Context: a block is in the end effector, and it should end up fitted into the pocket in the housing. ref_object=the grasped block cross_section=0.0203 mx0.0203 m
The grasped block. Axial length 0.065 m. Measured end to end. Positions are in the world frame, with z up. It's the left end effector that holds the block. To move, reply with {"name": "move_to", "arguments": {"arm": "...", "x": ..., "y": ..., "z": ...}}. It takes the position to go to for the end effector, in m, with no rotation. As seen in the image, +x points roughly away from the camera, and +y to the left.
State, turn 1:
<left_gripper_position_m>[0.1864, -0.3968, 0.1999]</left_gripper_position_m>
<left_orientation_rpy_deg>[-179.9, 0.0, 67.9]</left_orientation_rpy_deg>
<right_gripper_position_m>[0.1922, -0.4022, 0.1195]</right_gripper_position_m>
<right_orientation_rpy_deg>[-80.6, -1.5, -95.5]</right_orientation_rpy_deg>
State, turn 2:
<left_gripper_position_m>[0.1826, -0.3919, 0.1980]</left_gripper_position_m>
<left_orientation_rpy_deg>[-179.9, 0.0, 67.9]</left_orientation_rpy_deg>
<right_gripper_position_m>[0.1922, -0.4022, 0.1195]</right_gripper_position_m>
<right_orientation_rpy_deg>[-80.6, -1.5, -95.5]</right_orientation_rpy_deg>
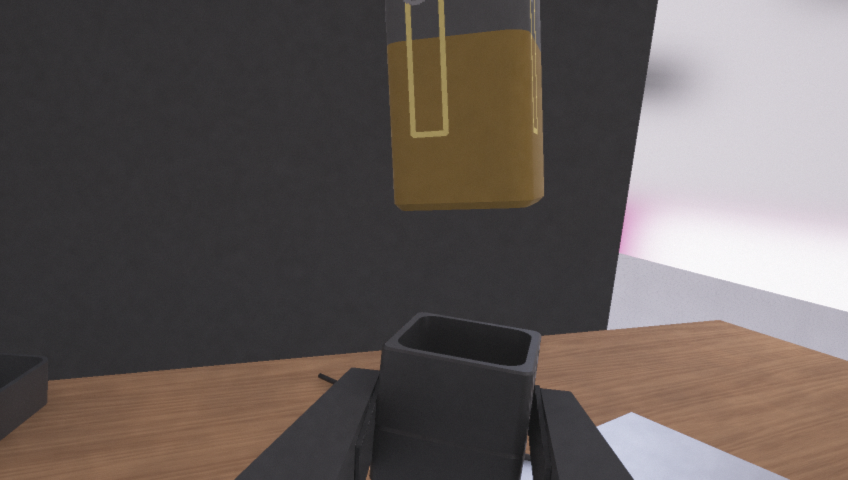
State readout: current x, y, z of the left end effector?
[0.1826, -0.3919, 0.1980]
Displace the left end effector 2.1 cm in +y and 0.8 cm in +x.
{"name": "move_to", "arguments": {"arm": "left", "x": 0.1906, "y": -0.3709, "z": 0.1980}}
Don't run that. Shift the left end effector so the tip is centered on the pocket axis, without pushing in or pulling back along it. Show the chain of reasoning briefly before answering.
Now at [0.1826, -0.3919, 0.1980]
Move by [0.0097, -0.0027, 0.0000]
x: 0.1826 + 0.0097 = 0.1923
y: -0.3919 - 0.0027 = -0.3946
z: 0.1980 + 0.0000 = 0.1980
Final answer: {"name": "move_to", "arguments": {"arm": "left", "x": 0.1923, "y": -0.3946, "z": 0.1980}}
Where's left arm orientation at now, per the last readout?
[-179.9, 0.0, 67.9]
